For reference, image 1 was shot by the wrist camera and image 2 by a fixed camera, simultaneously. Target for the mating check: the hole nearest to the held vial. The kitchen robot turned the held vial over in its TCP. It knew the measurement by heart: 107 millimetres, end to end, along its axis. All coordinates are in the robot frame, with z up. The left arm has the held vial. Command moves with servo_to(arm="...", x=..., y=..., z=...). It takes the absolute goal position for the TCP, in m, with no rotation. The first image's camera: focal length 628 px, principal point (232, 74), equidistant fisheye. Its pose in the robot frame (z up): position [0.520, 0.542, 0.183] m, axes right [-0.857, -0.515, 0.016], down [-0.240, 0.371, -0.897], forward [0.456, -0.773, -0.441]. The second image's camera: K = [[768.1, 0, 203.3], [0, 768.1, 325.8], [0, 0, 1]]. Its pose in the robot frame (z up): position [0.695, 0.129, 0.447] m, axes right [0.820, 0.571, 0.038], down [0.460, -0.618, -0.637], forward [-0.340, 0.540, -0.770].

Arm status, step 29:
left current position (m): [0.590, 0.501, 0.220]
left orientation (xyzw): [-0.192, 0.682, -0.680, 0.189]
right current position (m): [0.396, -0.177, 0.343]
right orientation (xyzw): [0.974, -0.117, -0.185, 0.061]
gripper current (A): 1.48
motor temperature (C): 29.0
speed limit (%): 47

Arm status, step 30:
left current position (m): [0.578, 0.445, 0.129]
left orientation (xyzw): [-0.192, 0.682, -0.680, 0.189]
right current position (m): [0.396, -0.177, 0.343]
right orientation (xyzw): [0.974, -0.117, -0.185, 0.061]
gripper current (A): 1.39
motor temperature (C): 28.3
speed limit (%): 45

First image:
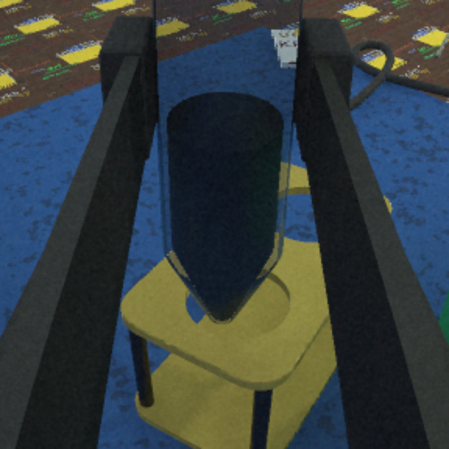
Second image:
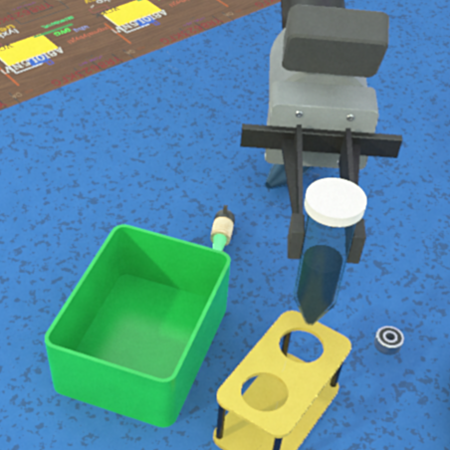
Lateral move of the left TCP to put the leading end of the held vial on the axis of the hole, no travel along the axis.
servo_to(arm="left", x=0.581, y=0.431, z=0.129)
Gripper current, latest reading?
1.39 A
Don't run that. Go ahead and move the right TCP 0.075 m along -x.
servo_to(arm="right", x=0.321, y=-0.177, z=0.343)
